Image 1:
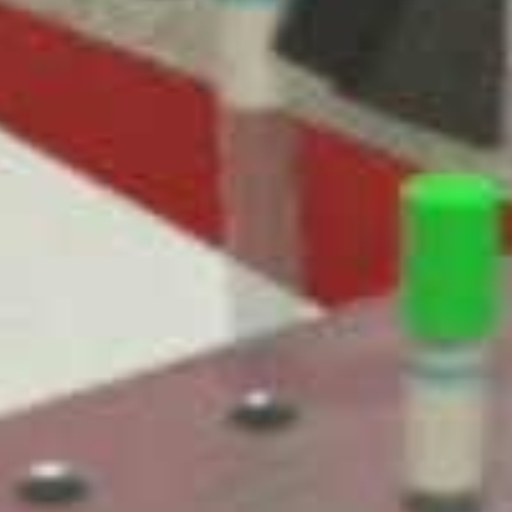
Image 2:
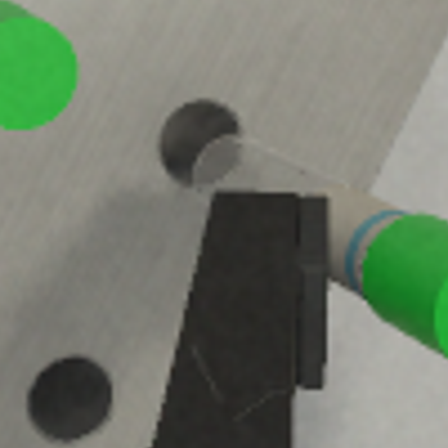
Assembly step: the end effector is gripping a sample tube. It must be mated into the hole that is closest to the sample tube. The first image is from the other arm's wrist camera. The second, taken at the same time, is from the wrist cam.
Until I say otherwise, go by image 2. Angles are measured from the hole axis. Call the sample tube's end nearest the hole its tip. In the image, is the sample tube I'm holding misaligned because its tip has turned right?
No
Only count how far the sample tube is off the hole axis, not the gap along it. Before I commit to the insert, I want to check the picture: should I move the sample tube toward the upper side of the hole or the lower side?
Move it toward the upper side in the picture.
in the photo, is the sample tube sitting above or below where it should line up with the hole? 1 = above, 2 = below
2
